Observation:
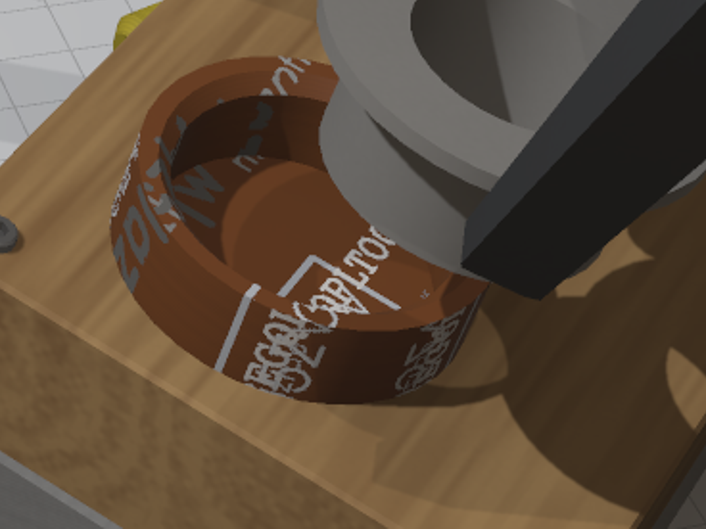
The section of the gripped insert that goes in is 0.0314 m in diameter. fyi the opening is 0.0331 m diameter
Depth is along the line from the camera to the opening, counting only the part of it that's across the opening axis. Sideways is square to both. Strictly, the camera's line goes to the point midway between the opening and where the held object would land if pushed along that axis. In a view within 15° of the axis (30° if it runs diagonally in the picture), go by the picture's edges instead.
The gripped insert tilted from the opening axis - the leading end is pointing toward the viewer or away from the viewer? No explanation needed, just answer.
Toward
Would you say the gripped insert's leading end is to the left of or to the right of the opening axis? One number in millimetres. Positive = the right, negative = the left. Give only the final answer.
+13.2
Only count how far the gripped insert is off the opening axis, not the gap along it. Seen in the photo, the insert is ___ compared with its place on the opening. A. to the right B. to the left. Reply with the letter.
A
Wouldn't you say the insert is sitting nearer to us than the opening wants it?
Yes
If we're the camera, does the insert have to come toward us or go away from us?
away from us
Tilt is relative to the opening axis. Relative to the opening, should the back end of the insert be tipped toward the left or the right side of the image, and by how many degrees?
Toward the left side, 2 degrees
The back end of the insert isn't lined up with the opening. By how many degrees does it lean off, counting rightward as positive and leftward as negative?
+2°
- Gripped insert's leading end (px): (464, 177)
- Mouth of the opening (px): (321, 188)
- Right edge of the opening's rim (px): (462, 250)
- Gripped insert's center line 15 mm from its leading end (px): (517, 67)
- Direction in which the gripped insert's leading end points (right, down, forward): [-0.29, 0.78, 0.55]
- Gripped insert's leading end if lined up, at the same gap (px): (381, 44)
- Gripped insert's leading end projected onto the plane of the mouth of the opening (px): (399, 322)
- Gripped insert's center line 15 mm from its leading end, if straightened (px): (511, 72)
